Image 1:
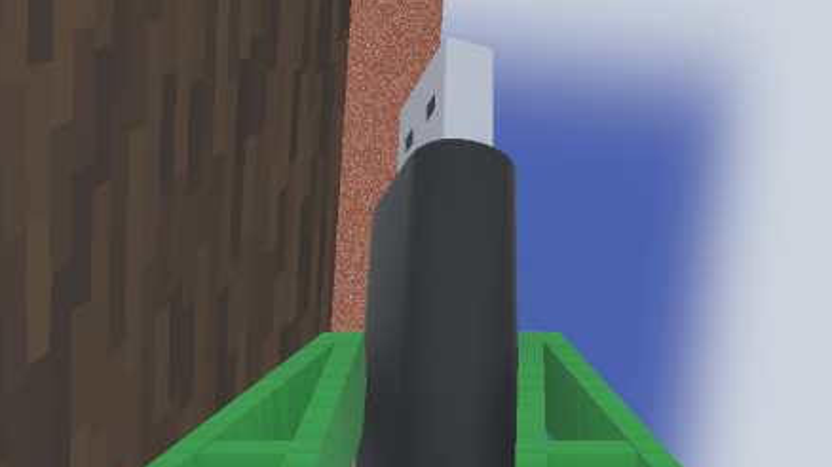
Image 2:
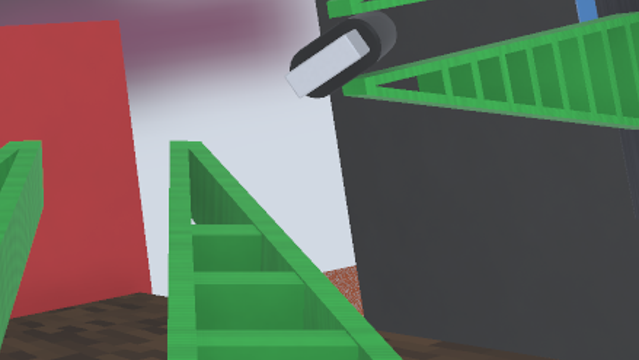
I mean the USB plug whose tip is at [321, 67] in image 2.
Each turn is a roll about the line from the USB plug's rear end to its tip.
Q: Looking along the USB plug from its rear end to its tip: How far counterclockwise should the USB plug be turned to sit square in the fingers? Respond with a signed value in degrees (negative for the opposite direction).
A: 25
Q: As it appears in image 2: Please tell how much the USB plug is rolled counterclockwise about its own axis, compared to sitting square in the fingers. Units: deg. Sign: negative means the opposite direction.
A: 25
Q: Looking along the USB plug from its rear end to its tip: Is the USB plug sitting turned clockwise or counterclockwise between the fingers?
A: Clockwise
